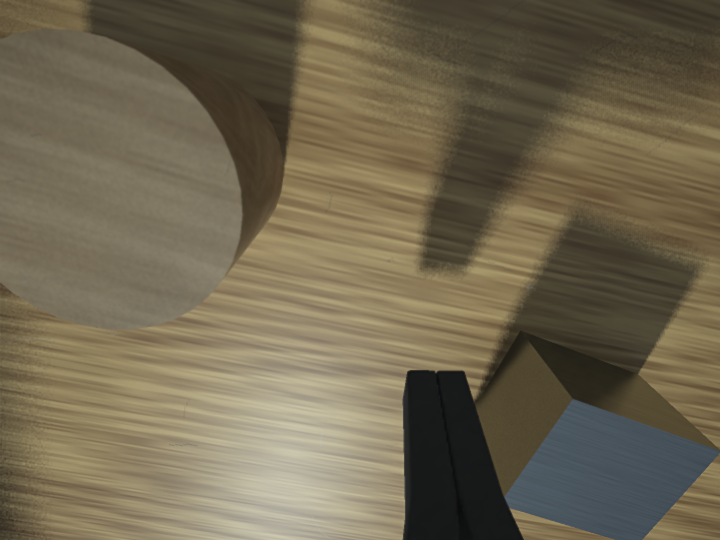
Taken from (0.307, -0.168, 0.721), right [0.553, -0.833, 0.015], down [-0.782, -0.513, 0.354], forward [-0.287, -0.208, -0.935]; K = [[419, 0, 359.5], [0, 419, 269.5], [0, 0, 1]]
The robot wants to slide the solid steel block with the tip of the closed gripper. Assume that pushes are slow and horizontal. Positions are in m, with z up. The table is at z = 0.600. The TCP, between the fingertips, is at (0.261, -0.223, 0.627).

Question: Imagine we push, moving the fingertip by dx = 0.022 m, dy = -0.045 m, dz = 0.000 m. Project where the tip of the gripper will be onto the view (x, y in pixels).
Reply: (610, 405)

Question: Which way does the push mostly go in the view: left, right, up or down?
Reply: right

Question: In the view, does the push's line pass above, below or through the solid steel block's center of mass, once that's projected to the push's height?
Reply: Above it

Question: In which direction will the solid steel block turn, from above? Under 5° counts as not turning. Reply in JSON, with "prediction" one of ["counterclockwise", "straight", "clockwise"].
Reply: {"prediction": "clockwise"}
